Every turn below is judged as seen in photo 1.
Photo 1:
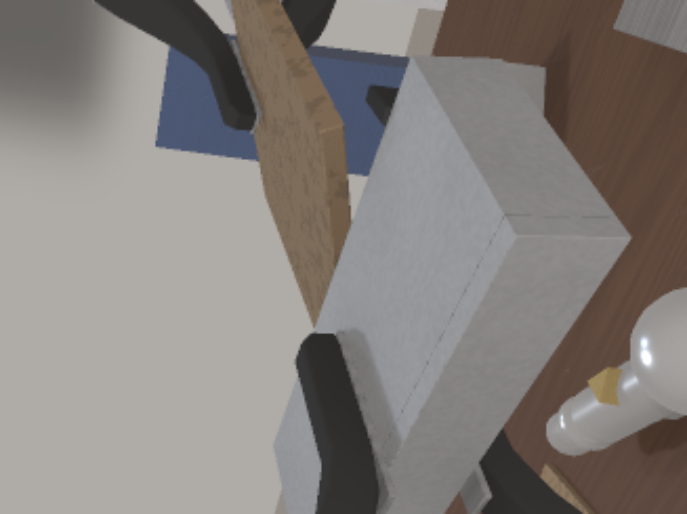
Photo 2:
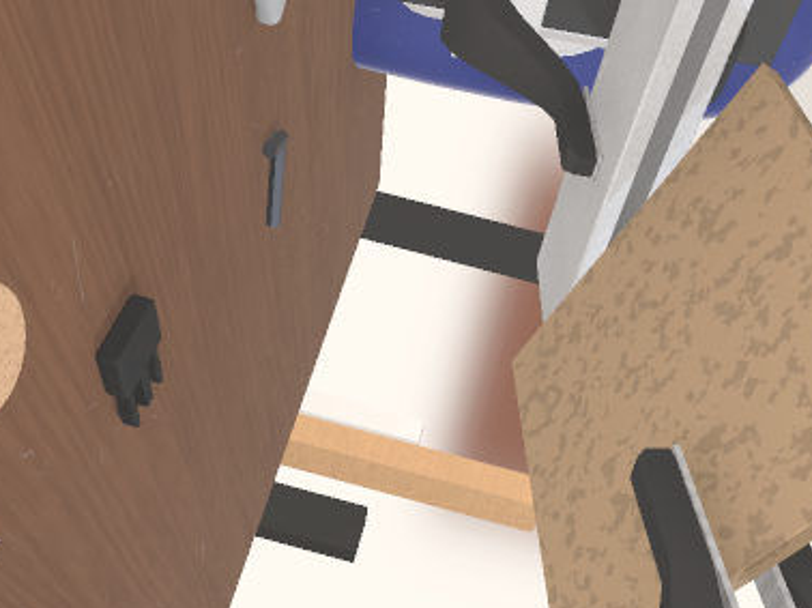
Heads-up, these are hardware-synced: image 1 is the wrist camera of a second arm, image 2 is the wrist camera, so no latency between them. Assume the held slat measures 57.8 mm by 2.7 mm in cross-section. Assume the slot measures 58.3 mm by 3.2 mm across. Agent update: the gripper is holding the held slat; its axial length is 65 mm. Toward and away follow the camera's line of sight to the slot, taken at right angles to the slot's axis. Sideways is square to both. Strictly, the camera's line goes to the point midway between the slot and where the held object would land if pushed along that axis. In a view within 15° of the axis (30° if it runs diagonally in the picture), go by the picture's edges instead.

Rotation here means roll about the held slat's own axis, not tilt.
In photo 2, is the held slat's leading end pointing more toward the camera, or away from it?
Away
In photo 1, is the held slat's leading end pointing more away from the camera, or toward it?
Toward
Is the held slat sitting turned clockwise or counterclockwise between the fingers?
Counterclockwise
